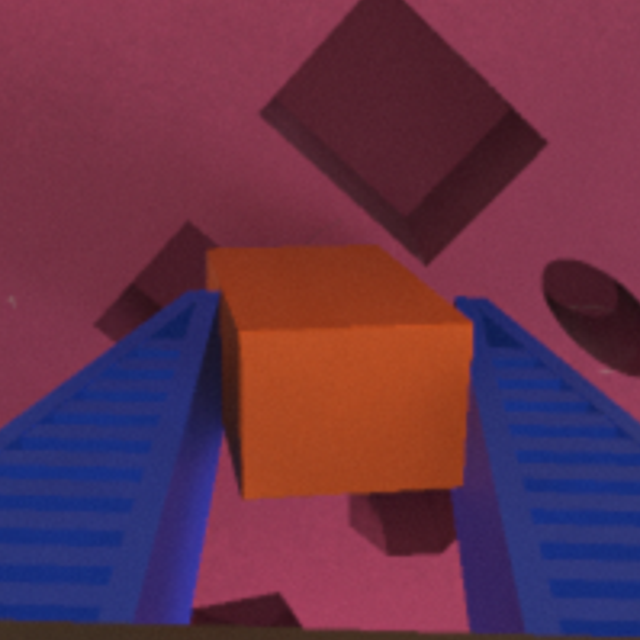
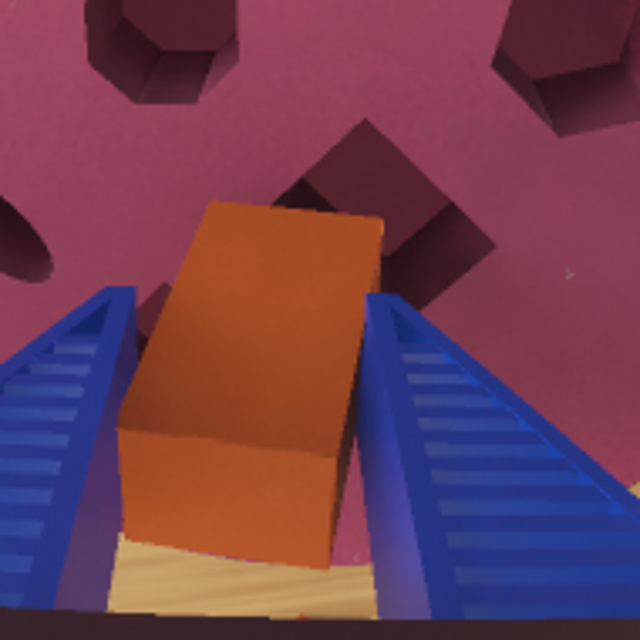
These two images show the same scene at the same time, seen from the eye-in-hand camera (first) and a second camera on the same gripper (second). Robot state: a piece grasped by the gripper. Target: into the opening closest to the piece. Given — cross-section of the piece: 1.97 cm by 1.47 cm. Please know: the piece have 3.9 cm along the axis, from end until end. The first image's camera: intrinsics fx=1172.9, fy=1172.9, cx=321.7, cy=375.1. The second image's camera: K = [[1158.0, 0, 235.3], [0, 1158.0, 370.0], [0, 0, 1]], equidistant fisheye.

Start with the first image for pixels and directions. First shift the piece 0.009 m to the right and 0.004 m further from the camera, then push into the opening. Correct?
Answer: No. That move goes the wrong way. Swing the piece's rear end 6° to the left and 7° further from the camera, pivoting on its tip. Roll it 42° clockwise, as seen from its rear end. Shift the piece 0.009 m to the left and 0.004 m further from the camera. Then slide it straight in.

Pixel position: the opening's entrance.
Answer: (212, 333)

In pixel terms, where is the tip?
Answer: (293, 309)

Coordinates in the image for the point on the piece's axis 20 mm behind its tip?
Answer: (320, 353)

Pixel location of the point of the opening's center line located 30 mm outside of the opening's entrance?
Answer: (200, 446)

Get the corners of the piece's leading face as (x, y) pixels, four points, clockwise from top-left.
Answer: (206, 248), (377, 244), (375, 367), (209, 373)

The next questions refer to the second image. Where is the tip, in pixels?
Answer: (295, 262)

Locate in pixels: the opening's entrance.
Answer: (379, 230)

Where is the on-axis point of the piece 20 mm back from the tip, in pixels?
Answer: (263, 369)

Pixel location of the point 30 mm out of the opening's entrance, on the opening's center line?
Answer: (384, 366)

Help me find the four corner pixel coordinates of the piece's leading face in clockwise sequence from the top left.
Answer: (210, 199), (384, 217), (375, 324), (213, 305)

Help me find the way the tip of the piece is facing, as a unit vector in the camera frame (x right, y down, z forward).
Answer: [0.20, -0.62, 0.76]

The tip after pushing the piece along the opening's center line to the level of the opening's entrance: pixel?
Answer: (296, 255)

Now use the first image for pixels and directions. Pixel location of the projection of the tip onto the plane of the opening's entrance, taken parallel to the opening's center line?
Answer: (292, 303)

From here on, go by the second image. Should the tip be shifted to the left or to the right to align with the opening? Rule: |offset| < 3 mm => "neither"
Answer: right

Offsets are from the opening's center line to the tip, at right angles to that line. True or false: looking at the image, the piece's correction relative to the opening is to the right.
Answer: True

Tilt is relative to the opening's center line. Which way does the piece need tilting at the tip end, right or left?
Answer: Left

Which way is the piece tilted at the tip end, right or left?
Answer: Right
